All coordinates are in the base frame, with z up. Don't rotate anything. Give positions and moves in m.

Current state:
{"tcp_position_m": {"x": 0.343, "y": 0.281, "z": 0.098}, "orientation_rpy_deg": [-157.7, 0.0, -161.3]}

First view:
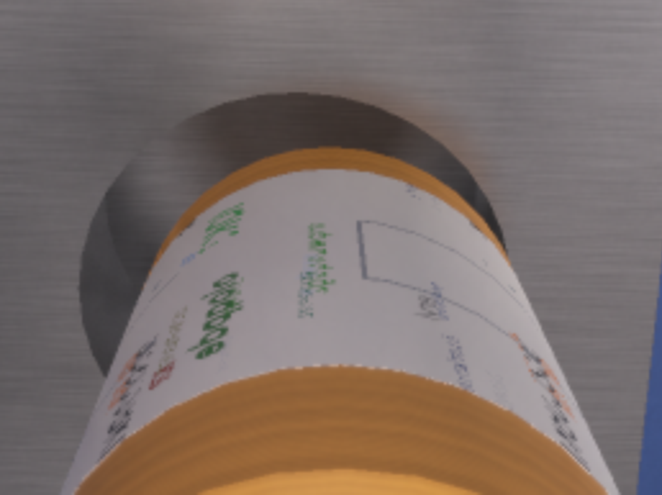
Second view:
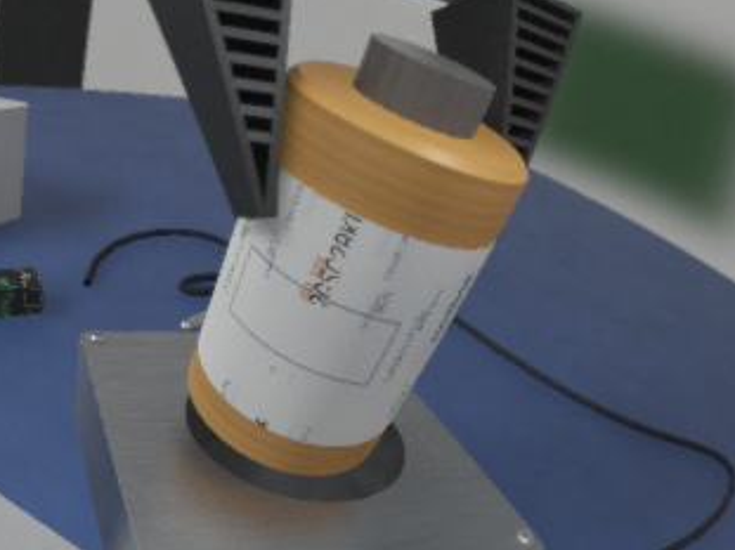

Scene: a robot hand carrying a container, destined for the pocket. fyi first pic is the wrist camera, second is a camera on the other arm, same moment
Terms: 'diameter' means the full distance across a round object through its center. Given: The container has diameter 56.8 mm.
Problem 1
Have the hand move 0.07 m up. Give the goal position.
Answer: {"x": 0.343, "y": 0.281, "z": 0.168}
